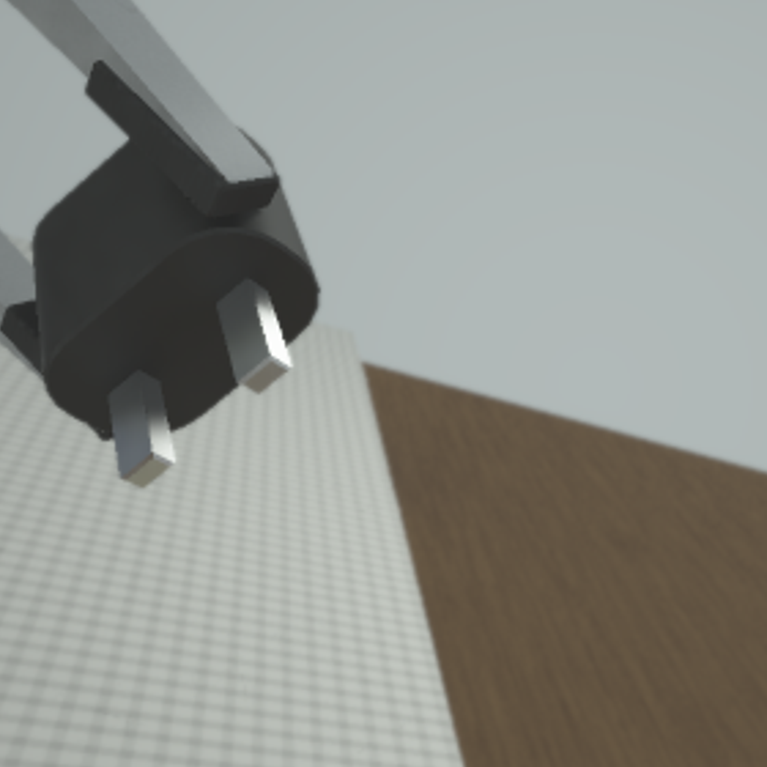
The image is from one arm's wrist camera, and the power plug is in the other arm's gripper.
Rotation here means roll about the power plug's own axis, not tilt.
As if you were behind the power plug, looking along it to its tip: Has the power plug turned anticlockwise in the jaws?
Yes
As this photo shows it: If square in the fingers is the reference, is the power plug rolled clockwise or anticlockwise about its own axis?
Clockwise
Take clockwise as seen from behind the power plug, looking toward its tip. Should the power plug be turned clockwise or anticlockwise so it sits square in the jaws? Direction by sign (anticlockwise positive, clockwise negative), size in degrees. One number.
-25
